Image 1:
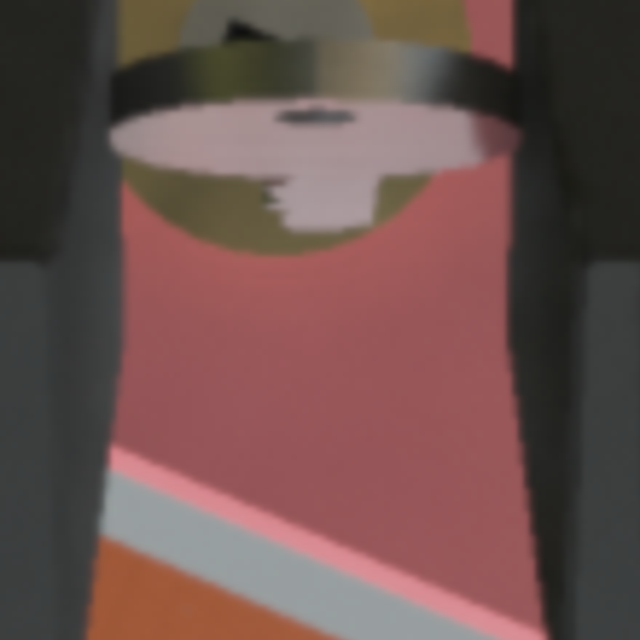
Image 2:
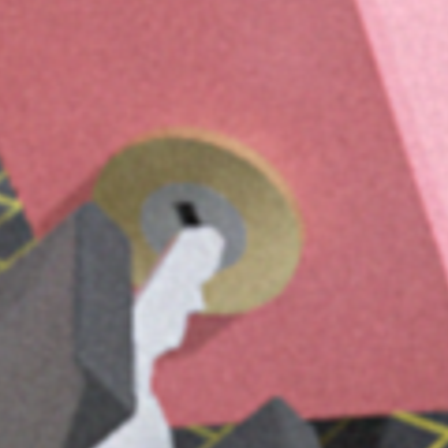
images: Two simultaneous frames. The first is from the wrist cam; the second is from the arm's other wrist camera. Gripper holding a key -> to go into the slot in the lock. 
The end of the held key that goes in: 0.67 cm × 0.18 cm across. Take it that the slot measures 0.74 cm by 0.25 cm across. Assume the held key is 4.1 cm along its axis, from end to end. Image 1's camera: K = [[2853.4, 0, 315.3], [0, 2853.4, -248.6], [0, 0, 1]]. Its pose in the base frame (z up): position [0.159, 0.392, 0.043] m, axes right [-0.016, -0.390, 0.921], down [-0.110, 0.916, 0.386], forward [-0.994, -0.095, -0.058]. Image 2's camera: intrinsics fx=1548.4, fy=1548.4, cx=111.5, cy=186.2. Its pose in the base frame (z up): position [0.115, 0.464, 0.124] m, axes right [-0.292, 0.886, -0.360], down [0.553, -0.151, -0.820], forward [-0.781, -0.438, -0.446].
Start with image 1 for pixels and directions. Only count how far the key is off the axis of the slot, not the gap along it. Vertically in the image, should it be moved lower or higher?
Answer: Higher

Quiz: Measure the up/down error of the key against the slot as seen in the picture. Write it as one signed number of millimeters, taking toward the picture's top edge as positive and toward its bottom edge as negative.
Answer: -9.8 mm

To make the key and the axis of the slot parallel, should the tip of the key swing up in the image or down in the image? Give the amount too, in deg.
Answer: up, 10°

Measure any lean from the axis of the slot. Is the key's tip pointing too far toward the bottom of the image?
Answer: Yes

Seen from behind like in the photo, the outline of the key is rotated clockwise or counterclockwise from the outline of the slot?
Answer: counterclockwise
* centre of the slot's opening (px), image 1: (277, 58)
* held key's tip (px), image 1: (313, 215)
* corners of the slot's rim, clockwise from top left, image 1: (231, 17), (338, 62), (322, 99), (215, 53)
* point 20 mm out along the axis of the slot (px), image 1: (272, 43)
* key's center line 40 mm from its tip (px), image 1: (316, 74)
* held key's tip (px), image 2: (212, 237)
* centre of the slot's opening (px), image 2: (193, 228)
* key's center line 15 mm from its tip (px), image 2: (151, 335)
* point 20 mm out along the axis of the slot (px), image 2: (138, 339)
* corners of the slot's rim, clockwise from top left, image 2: (172, 203), (192, 200), (214, 253), (194, 255)
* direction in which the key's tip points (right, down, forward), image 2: [0.44, -0.62, 0.65]
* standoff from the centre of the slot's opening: 1.14 cm
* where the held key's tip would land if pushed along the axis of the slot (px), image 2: (240, 176)
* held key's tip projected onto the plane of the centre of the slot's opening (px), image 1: (313, 213)

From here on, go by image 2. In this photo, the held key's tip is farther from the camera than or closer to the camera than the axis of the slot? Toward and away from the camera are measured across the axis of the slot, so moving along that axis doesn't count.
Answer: closer

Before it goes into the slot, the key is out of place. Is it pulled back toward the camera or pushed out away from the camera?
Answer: Pulled back

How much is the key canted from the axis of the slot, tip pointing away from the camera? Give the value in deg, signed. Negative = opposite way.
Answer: -9

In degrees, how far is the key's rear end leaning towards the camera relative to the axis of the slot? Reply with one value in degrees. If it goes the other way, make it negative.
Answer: -9
